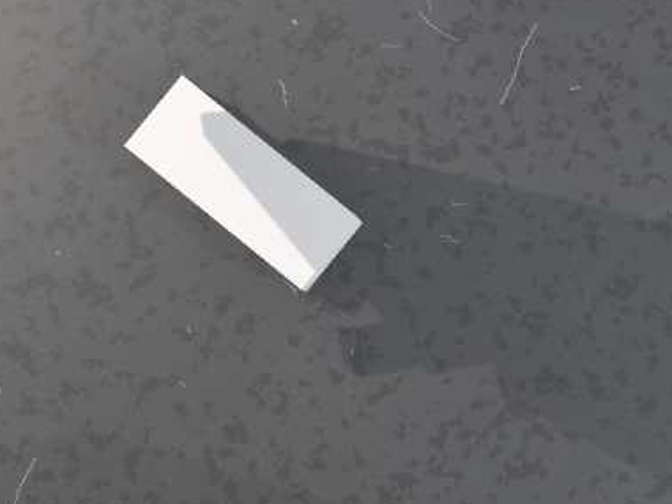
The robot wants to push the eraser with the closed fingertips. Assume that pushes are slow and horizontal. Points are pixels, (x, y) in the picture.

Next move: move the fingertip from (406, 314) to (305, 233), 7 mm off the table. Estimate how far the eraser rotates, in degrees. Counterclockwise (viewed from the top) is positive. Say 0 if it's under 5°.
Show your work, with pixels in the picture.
In the picture, it goes mostly left.
The center of mass is at (245, 185).
The push's line passes through the center of mass.
Pushing left, through the center of mass, slides it with almost no turn.
Answer: 0
